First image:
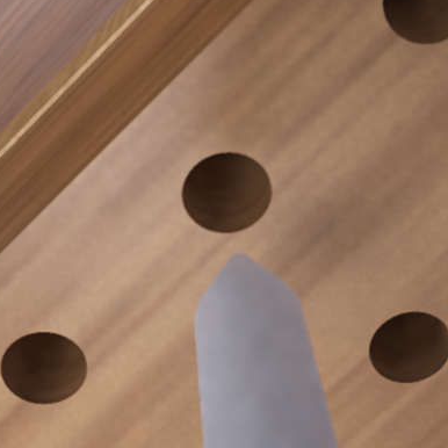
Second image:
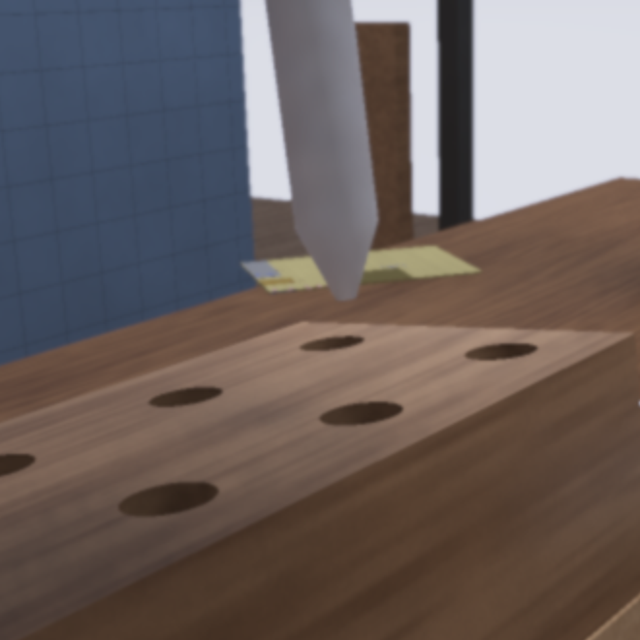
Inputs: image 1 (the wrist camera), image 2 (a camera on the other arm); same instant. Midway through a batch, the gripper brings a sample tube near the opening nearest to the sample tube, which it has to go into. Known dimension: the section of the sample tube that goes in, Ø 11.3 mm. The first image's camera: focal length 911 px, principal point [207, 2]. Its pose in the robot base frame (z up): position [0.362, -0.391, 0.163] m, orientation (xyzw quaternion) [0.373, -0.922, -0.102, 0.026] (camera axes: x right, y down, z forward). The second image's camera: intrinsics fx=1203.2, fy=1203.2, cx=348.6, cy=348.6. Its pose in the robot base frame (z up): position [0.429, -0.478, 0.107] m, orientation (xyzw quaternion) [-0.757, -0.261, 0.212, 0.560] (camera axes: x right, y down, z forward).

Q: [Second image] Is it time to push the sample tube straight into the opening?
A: Yes. It's lined up and straight, so push it straight in.
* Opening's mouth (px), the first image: [227, 193]
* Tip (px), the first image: [239, 263]
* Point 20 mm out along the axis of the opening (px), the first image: [241, 281]
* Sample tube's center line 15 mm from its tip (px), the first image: [253, 349]
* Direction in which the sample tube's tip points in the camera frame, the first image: [-0.06, -0.29, 0.95]
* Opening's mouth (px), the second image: [361, 413]
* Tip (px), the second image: [346, 298]
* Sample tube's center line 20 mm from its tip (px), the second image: [327, 152]
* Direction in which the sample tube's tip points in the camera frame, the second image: [0.12, 0.97, 0.20]
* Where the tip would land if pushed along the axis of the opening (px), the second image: [360, 413]
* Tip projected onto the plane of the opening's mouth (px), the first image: [227, 193]
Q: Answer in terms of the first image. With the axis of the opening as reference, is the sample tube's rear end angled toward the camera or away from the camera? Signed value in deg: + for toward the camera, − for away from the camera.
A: -0.1
